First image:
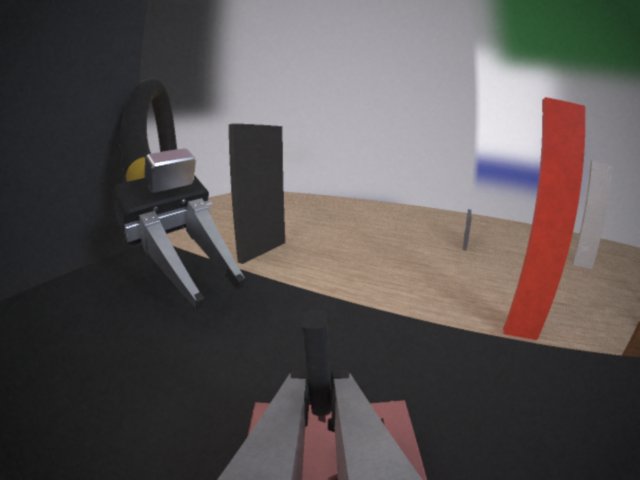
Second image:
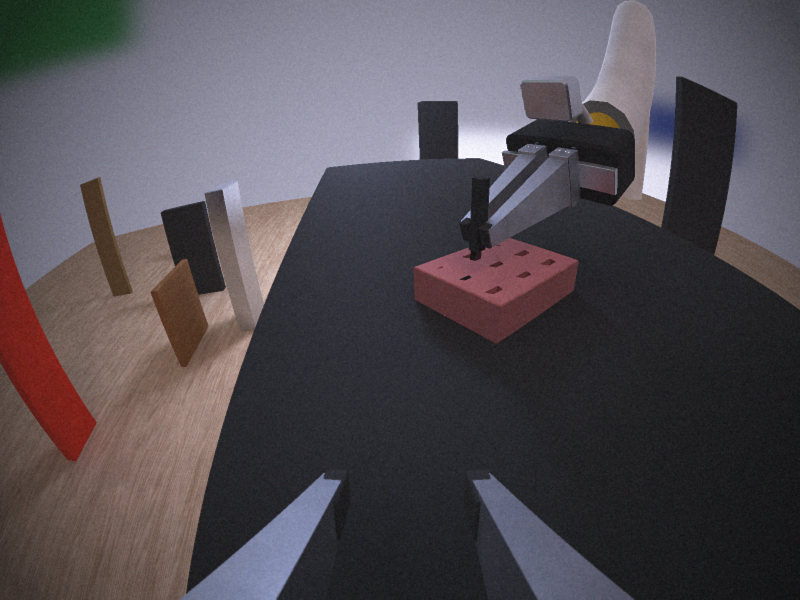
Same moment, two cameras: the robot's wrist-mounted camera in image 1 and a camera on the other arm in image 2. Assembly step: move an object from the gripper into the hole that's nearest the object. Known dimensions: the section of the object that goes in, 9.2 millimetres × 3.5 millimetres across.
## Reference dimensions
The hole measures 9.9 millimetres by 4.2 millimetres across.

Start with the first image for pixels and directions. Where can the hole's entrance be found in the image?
(331, 424)

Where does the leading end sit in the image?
(321, 415)

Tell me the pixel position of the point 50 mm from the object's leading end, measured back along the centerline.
(315, 330)

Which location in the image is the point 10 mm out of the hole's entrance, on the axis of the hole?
(332, 413)

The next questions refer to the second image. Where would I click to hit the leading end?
(476, 258)

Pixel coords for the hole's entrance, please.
(466, 278)

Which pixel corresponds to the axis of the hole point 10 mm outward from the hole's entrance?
(466, 264)

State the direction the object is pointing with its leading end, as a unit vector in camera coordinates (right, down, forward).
[0.02, 0.85, 0.53]

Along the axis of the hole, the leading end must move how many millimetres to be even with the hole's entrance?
15 mm

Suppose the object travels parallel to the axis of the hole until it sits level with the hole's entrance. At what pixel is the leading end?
(475, 278)

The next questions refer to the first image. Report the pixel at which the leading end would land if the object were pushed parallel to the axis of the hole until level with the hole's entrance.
(321, 431)

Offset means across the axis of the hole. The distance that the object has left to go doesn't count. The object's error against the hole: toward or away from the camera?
Toward

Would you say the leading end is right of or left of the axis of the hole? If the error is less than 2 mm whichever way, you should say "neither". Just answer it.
left

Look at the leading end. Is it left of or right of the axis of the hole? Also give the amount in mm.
left, 5 mm

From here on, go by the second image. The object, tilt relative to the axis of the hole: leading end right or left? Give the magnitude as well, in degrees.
left, 1.9°

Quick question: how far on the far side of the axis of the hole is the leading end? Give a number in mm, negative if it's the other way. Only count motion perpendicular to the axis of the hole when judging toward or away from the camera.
0
